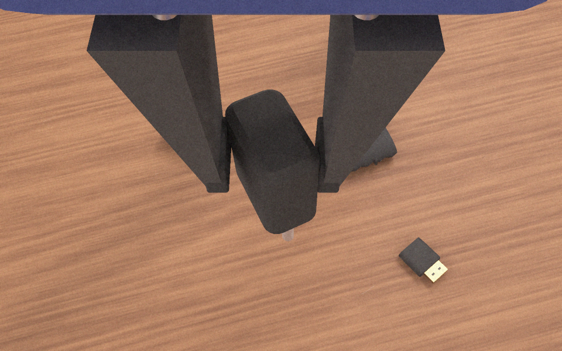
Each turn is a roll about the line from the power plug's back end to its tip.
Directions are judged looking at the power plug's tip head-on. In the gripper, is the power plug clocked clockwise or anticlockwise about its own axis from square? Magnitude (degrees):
25 degrees clockwise
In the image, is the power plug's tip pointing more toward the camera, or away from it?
Away
